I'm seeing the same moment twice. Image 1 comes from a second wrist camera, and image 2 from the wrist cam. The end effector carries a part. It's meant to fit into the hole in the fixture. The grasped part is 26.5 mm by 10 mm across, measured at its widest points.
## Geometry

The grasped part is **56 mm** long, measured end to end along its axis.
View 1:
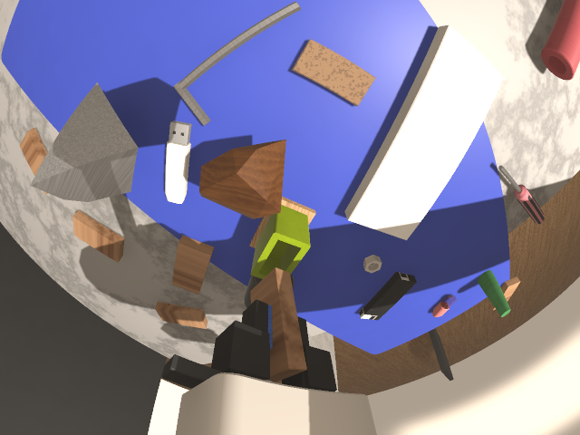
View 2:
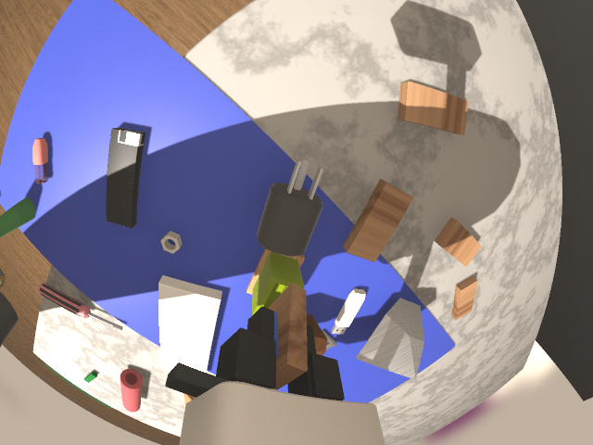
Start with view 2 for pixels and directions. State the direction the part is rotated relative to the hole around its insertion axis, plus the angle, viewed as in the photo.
clockwise, 12°

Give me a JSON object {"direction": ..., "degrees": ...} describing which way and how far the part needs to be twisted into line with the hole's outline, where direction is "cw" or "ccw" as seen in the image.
{"direction": "ccw", "degrees": 12}

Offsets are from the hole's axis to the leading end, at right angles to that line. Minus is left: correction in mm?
-5.7 mm

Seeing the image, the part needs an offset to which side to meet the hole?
The left

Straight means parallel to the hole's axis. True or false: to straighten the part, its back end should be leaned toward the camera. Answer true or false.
false

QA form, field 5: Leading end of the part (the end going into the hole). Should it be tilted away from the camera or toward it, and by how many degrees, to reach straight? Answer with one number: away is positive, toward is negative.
-4°

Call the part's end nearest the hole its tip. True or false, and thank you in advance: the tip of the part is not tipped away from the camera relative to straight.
False

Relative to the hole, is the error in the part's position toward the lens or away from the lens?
Toward the lens

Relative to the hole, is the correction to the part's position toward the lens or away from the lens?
Away from the lens

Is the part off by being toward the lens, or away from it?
Toward the lens, 9.1 mm.

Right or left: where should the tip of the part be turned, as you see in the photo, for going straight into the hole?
left
